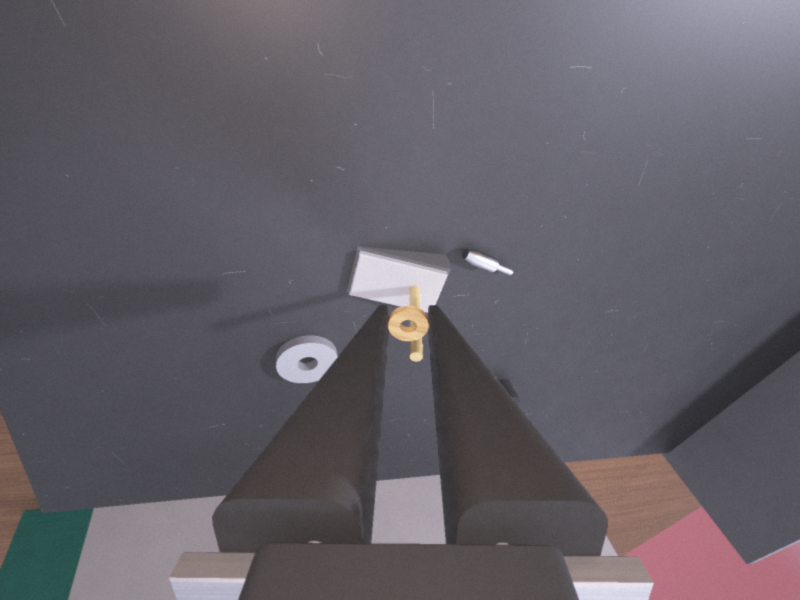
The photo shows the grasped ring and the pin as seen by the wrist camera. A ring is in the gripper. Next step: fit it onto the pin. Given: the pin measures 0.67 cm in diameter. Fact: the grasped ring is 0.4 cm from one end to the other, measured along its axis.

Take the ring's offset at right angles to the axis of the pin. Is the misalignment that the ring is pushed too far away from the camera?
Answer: No

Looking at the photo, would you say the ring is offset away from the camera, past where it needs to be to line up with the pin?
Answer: No

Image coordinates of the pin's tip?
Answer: (416, 356)

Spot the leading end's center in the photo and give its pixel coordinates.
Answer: (408, 320)

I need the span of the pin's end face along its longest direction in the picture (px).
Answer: 13

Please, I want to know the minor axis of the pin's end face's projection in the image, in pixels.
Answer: 9

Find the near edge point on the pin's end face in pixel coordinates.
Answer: (416, 352)

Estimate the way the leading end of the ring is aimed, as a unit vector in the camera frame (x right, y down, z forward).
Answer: [0.02, -0.61, 0.79]

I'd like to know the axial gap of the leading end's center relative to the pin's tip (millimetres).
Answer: 1.0

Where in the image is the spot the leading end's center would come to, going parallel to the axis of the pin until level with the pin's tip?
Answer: (408, 319)

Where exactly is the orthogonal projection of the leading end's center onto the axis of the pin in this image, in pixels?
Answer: (416, 358)
